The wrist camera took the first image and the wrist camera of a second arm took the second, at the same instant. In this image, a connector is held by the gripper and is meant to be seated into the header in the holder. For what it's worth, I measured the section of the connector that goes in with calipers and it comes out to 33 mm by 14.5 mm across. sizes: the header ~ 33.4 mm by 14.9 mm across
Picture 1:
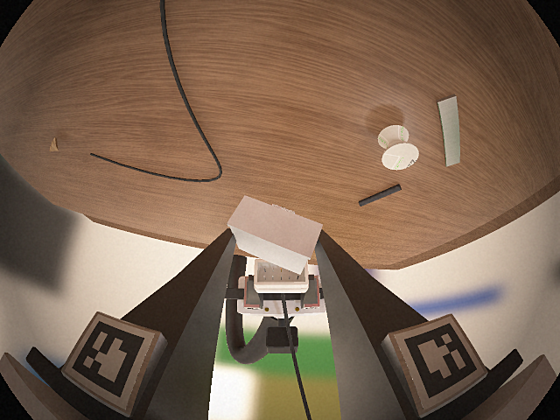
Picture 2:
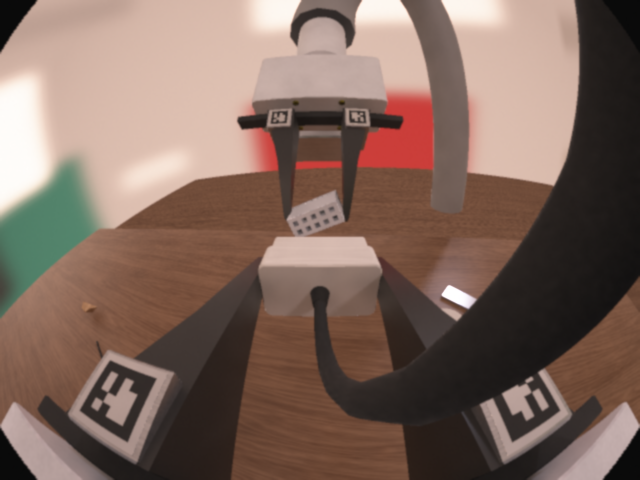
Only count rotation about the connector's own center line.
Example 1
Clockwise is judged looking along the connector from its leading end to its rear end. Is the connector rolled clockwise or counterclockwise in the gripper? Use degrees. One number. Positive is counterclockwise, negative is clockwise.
23.4
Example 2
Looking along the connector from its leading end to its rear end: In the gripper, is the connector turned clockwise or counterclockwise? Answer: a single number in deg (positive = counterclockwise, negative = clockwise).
23.4
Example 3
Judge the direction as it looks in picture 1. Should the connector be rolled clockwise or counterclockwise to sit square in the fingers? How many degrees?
Counterclockwise, 23.4°
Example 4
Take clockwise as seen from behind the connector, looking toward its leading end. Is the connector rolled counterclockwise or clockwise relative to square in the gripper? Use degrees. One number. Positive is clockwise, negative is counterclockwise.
23.4
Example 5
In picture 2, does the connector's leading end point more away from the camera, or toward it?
Toward
